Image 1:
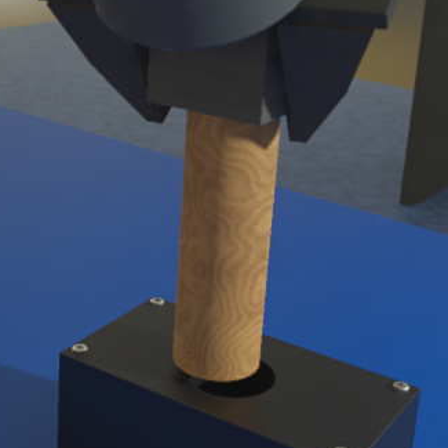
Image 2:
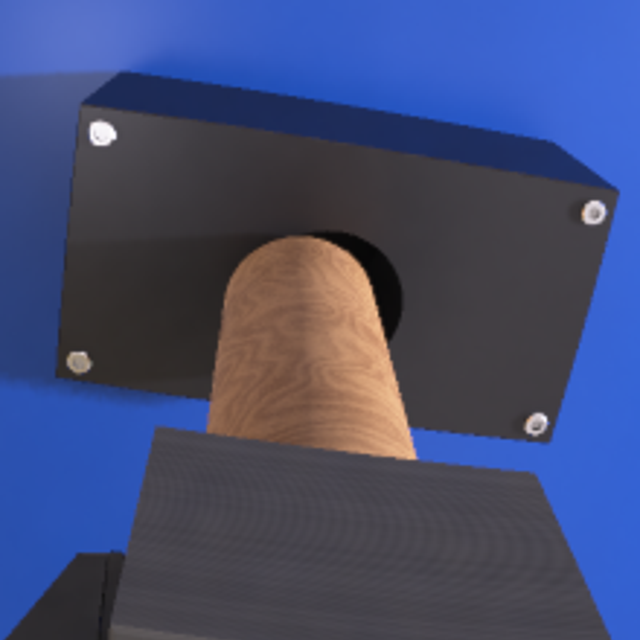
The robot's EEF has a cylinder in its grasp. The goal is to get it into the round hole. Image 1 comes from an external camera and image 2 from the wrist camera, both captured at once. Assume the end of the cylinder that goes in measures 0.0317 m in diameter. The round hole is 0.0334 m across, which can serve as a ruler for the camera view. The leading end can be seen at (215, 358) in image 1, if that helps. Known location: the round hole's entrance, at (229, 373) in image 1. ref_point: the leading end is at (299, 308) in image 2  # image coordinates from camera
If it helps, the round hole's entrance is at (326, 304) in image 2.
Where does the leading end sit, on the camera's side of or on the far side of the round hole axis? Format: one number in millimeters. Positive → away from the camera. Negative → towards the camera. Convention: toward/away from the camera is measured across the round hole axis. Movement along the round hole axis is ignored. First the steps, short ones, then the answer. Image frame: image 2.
Image 2: leading end at (299, 308), round hole at (326, 304)
Image 1: leading end at (215, 358), round hole at (229, 373)
Let g be the gap along the axis, d the offset away from image 2's camera, and s the offset to the right in image 2
s ≈ -5.9 mm
In image 2 it looks 0.0 mm out along the axis: 0.36 g + 0.93 d + 0.04 s = 0.0
In image 1 it looks 4.8 mm out along the axis: 0.87 g - 0.48 d - 0.11 s = 4.8
Solving: g = 4.0 mm, d = -1.3 mm
=> -1.3

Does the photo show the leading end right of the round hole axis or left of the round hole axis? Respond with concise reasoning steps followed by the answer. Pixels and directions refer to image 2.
Leading end at (299, 308), round hole at (326, 304)
Gap along the axis ≈ 4.1 mm
Pushed straight in, it lands at (298, 301)
Its miss has a component of 27.4 px left
Scale that way ≈ 4.62 px/mm
Offset = 27.4 / 4.62 = 5.9 mm
=> Left
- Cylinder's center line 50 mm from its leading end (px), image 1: (225, 231)
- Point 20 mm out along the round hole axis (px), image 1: (233, 323)
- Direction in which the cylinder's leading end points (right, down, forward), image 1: [-0.04, 0.96, 0.29]
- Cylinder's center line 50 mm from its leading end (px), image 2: (306, 419)
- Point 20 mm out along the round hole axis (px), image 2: (331, 341)
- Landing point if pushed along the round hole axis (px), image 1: (215, 368)
